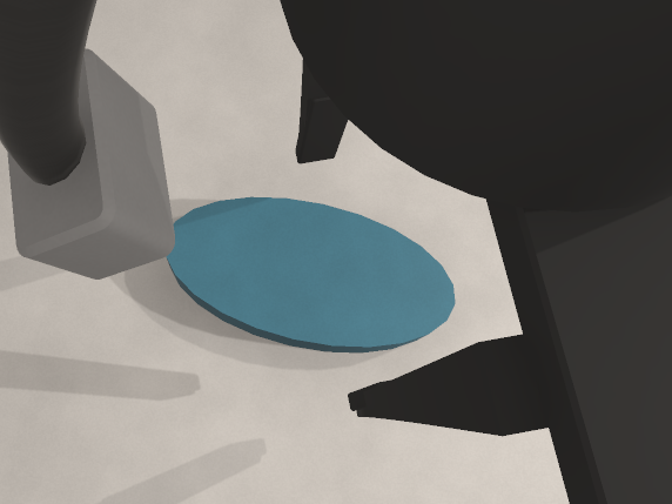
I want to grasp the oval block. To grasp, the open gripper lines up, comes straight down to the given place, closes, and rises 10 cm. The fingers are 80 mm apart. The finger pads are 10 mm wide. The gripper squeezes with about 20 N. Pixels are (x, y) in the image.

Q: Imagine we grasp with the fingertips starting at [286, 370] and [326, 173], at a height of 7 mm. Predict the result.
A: It's held firmly, and lifts cleanly.
